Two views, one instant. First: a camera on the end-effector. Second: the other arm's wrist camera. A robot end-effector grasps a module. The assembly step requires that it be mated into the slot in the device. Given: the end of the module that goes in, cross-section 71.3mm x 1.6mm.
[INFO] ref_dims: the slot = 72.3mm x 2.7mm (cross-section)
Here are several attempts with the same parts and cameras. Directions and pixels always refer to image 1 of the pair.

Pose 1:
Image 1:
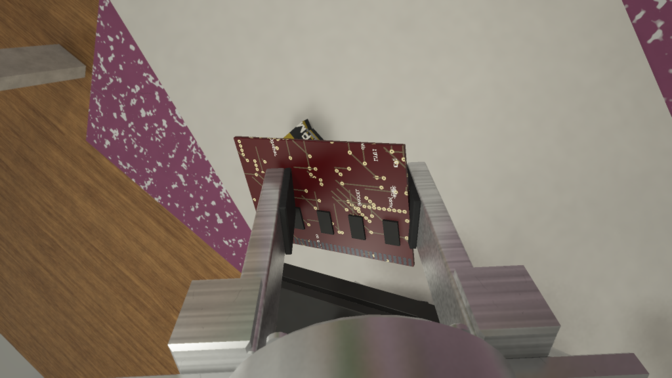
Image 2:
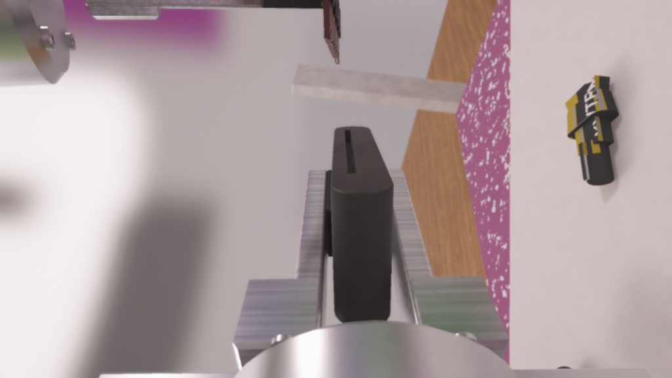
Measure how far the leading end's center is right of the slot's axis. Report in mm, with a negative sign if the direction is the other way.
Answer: -2.5

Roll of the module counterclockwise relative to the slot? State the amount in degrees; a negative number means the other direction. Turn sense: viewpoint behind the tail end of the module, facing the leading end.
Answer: -2

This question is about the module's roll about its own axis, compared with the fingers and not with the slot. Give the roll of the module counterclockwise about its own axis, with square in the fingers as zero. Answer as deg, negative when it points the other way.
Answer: -28
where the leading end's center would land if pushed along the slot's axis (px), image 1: (337, 303)

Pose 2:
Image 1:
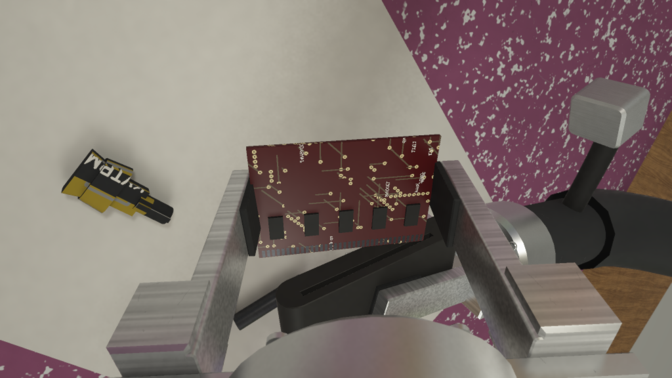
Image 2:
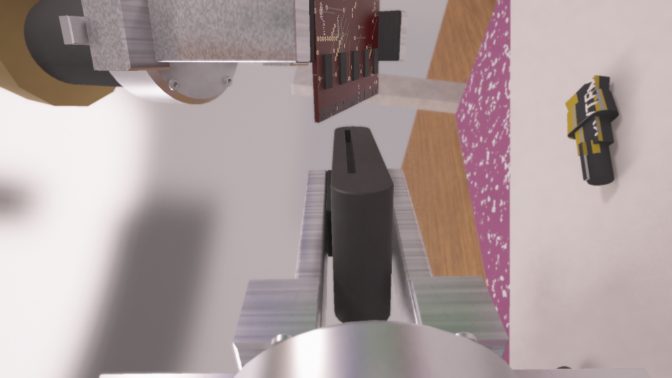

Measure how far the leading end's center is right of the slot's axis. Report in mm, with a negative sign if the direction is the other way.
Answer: -12.7

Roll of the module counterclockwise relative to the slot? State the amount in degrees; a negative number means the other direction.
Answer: -21

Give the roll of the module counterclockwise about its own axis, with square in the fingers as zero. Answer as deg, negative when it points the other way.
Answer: 8
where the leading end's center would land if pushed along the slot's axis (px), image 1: (343, 270)

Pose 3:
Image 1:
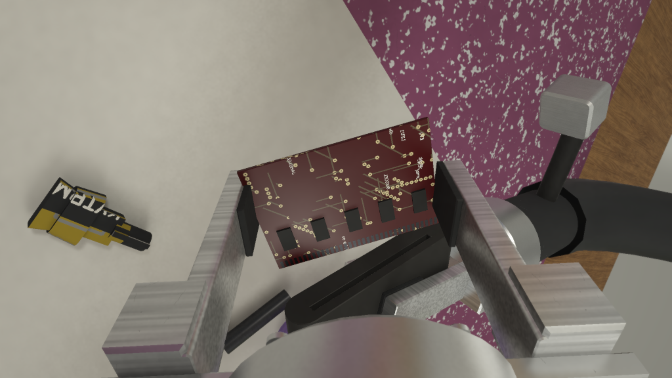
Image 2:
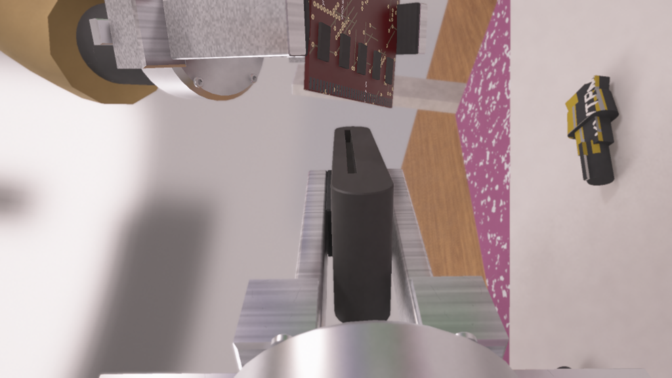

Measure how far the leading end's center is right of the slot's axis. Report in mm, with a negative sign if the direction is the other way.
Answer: -7.7

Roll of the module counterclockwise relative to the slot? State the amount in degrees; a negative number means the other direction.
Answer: -29

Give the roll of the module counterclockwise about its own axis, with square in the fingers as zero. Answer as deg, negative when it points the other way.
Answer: 8
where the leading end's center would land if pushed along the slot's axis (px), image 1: (359, 272)

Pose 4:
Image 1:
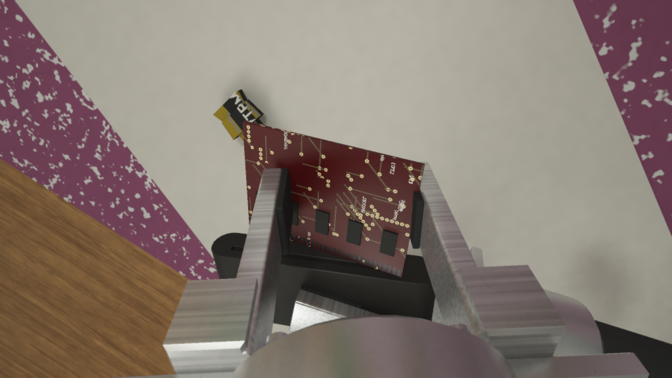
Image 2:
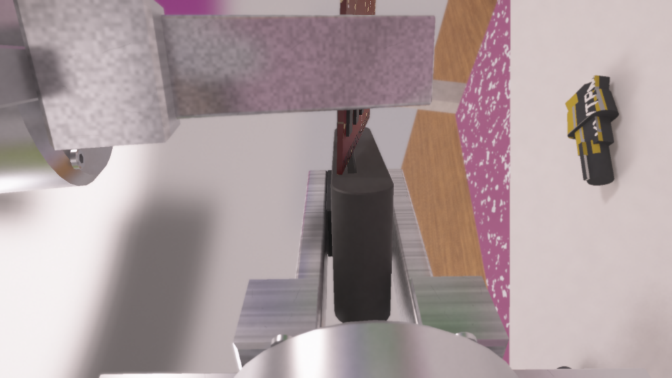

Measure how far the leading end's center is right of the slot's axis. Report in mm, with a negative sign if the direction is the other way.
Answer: 5.5

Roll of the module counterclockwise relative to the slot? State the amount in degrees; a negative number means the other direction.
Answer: -10

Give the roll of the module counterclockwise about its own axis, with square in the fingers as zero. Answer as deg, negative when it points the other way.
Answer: -25
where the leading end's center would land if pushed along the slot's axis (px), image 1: (321, 255)

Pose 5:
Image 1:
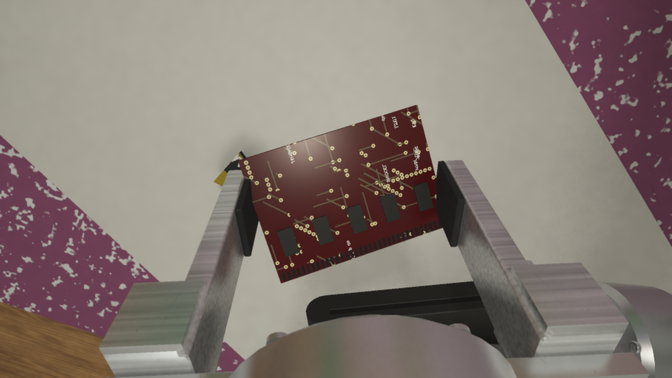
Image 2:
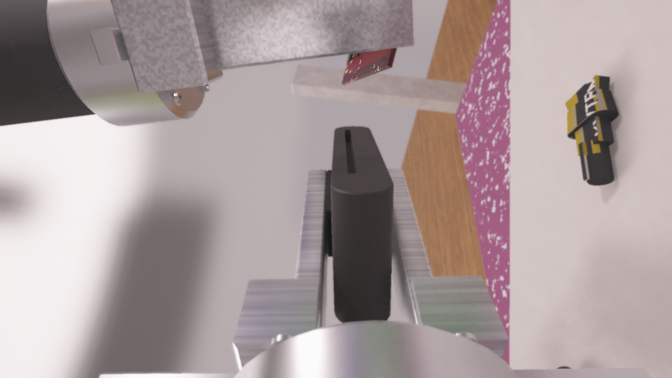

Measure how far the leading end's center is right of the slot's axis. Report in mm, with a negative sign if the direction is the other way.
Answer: -19.2

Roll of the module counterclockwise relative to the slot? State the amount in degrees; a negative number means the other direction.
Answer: 10

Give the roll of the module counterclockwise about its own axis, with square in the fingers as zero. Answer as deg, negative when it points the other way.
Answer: 8
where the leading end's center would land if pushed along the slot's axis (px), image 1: (369, 298)

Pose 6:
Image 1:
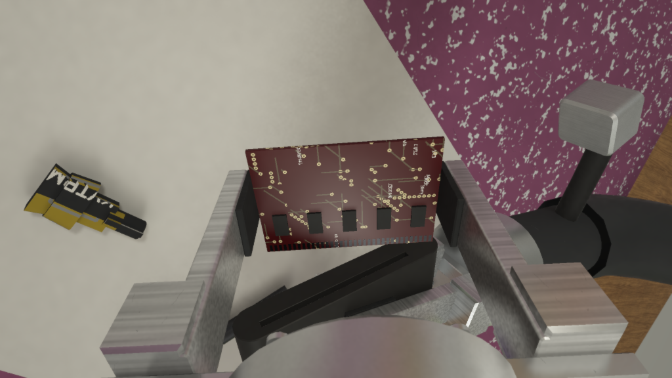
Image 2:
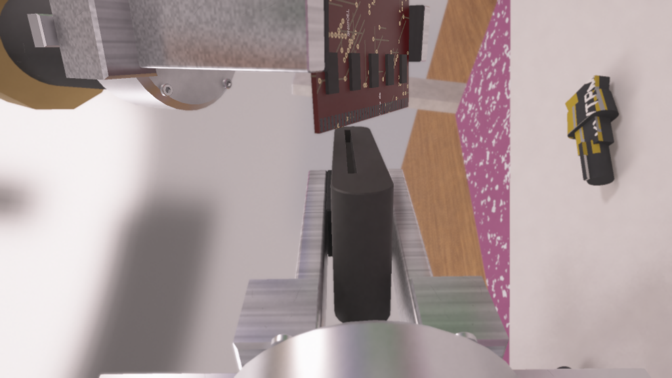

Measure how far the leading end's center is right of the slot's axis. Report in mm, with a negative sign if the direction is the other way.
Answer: 4.9

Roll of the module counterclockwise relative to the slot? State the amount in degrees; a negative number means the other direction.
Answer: -29

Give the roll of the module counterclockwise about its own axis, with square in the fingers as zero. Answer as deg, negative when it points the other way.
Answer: 0
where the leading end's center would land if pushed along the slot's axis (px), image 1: (350, 265)
